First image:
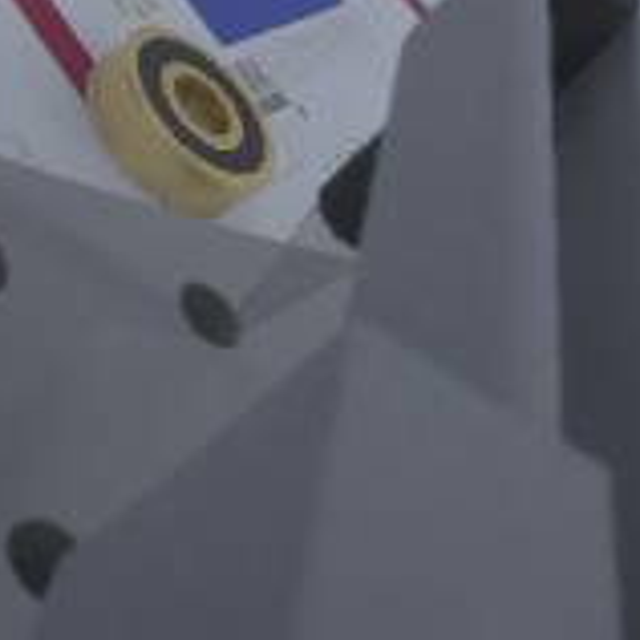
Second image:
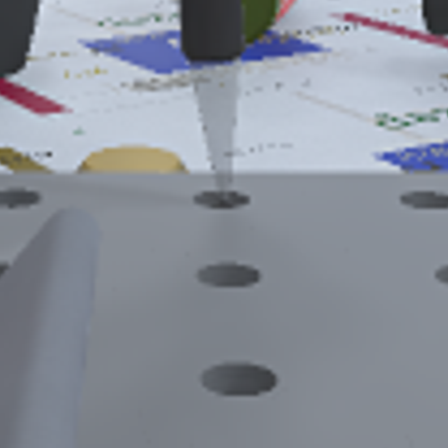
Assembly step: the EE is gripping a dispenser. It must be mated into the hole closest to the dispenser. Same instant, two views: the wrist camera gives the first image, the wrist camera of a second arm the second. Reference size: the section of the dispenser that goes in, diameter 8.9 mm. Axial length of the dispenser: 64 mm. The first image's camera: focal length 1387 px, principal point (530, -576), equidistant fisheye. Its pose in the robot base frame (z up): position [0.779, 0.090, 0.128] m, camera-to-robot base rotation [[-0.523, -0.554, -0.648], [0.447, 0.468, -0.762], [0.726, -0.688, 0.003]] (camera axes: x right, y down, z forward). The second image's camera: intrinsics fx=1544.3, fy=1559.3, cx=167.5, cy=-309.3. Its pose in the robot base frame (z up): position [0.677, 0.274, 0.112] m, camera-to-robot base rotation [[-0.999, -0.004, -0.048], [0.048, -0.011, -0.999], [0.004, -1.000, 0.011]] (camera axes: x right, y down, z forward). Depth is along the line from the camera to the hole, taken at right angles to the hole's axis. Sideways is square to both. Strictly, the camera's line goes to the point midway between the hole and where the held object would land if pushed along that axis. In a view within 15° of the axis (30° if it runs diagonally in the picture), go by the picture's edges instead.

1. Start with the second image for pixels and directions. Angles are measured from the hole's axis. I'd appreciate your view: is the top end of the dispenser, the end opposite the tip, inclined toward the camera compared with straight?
No

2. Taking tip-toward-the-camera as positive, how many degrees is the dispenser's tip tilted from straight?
3 degrees

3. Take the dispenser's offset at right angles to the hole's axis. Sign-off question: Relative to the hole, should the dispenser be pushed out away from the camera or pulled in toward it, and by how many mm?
Out away from the camera, 3.1 mm

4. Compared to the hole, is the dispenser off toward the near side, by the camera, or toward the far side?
Toward the near side, 3.1 mm.

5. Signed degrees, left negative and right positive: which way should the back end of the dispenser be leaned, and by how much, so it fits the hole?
+5°
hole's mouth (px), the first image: (210, 315)
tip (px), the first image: (226, 335)
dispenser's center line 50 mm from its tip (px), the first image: (517, 63)
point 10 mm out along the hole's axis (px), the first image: (268, 273)
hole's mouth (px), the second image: (220, 199)
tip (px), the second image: (224, 200)
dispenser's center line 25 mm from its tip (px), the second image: (213, 43)
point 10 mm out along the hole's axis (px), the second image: (221, 137)
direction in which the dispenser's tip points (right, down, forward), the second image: [0.07, 1.00, -0.07]
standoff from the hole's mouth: 0.8 mm
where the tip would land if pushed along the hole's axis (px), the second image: (224, 205)
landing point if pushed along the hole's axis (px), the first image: (222, 338)
